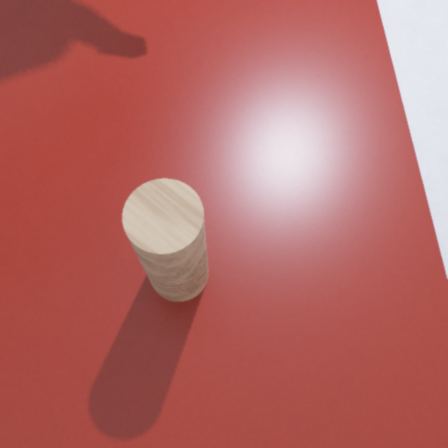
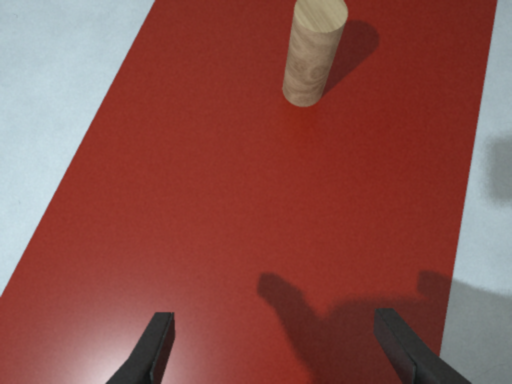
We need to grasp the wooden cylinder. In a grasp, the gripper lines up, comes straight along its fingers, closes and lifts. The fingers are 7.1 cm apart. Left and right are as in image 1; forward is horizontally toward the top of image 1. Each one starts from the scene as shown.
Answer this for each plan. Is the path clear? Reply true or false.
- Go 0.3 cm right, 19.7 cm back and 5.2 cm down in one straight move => false
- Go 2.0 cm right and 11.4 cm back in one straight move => true
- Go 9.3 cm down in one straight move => false
